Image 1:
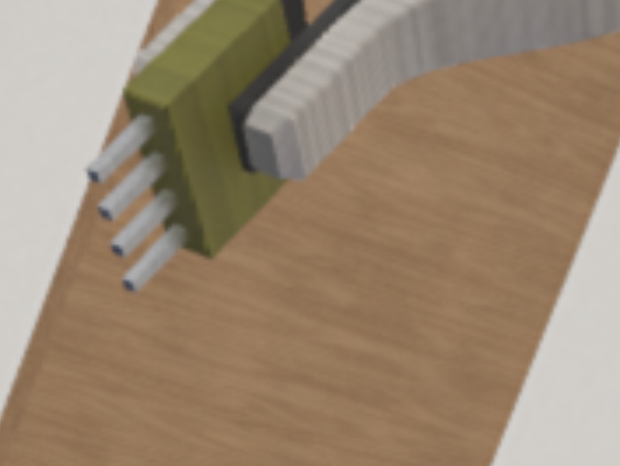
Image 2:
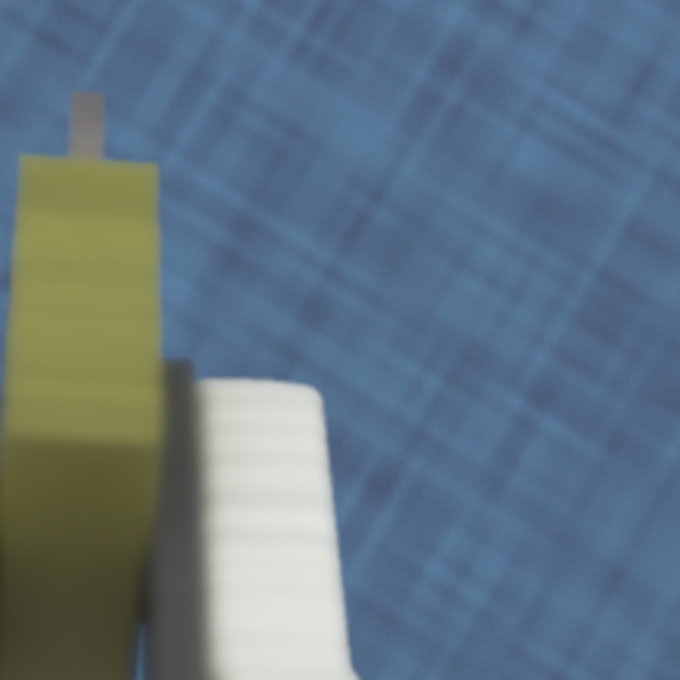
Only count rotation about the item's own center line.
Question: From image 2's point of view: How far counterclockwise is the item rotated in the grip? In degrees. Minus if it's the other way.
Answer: -3
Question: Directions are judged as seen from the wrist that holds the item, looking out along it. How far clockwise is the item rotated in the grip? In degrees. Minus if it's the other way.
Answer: 3
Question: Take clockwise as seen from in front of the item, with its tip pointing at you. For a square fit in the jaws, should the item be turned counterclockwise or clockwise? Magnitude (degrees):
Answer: clockwise, 3°
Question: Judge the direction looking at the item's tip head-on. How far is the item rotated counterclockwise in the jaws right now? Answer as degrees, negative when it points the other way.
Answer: 3
